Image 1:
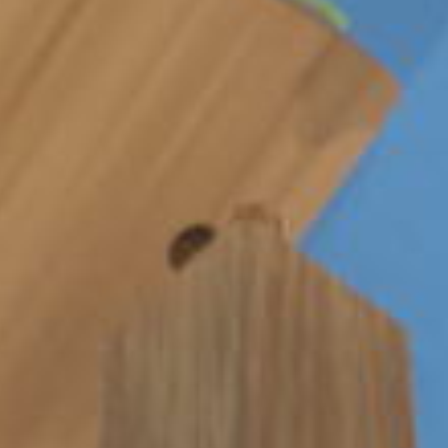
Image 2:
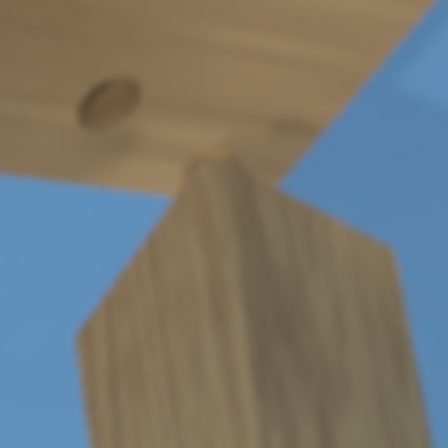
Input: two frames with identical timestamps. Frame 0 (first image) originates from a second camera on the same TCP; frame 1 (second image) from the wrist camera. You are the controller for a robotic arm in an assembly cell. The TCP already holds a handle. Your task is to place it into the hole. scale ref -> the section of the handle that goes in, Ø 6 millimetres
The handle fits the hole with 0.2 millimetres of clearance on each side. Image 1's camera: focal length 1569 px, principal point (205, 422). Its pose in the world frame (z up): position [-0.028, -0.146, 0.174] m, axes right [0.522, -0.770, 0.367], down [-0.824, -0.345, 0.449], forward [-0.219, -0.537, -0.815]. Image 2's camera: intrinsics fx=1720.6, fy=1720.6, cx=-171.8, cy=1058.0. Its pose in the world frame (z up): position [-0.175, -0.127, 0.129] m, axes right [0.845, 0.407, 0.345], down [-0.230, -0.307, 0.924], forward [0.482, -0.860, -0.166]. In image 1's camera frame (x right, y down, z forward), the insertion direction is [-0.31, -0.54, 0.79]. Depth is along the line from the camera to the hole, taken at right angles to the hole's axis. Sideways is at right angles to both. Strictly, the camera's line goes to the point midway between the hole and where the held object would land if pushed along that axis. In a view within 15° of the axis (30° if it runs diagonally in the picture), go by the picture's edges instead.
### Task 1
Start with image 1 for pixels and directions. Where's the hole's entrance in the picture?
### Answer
(196, 251)

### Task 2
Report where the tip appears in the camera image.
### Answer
(251, 222)

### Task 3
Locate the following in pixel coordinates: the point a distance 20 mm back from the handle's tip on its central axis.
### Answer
(253, 354)

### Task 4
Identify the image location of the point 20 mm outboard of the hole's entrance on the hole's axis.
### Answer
(257, 342)

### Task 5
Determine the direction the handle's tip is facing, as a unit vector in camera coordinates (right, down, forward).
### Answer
[0.01, -0.71, 0.71]

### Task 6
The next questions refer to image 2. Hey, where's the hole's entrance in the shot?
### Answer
(108, 104)

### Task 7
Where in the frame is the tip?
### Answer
(209, 175)

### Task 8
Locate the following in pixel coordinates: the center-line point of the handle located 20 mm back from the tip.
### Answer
(233, 314)

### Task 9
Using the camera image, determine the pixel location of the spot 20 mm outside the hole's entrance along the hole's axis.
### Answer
(169, 279)

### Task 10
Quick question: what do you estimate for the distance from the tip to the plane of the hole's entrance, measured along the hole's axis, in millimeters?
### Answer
9

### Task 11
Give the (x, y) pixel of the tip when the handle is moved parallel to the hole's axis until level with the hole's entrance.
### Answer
(182, 100)

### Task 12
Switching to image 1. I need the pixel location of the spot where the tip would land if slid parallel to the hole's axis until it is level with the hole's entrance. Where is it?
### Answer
(224, 186)

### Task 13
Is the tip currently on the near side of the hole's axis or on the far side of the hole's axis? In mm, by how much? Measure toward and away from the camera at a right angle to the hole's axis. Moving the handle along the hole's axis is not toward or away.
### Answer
5 mm to the near side

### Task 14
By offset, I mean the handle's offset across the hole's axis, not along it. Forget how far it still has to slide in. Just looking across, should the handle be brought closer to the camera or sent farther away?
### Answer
farther away

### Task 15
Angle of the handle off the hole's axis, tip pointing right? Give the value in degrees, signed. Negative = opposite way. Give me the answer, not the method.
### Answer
21

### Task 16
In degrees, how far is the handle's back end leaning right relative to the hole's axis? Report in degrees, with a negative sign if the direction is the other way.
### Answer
-21

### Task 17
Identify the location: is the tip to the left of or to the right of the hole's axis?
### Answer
right

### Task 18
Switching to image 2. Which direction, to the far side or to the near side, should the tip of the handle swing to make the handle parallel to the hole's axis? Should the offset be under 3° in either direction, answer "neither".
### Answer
near side

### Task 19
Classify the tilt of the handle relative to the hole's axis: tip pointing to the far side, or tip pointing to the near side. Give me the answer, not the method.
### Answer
far side
